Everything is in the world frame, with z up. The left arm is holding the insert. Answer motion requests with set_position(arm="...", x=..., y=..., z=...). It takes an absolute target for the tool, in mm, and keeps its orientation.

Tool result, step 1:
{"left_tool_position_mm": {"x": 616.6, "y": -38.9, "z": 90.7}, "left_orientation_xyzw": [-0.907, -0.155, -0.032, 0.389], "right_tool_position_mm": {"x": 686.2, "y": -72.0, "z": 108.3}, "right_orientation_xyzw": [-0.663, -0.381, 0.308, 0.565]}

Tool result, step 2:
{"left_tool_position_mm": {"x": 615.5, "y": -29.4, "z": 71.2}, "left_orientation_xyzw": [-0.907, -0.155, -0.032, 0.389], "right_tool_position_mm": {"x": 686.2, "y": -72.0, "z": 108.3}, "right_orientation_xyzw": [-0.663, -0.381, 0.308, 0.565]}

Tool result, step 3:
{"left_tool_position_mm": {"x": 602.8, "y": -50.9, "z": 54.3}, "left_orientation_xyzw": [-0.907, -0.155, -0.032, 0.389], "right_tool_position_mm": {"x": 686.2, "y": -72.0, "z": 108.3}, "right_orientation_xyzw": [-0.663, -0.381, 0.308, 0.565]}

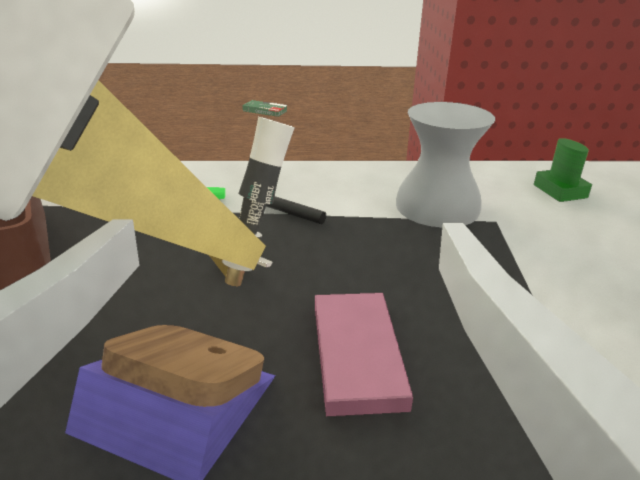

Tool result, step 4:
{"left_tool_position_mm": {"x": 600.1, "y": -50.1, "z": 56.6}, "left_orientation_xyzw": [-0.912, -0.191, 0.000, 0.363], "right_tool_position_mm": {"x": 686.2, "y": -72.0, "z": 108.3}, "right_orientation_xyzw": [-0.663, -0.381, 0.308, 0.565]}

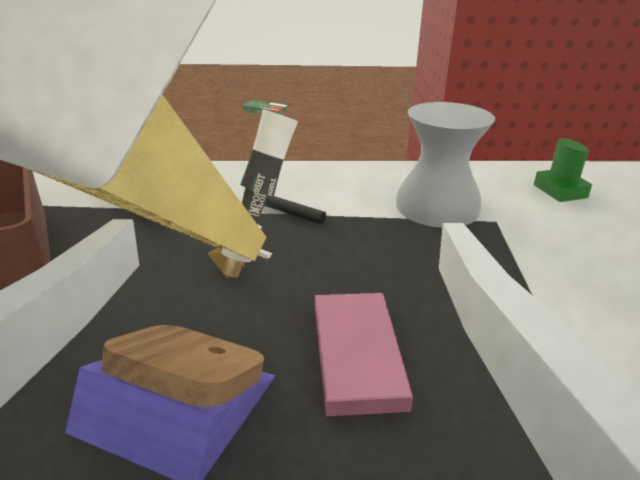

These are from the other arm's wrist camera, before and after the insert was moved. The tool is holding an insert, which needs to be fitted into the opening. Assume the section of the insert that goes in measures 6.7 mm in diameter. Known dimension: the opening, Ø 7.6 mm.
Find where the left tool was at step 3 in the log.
{"x": 602.8, "y": -50.9, "z": 54.3}
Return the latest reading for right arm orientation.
[-0.663, -0.381, 0.308, 0.565]
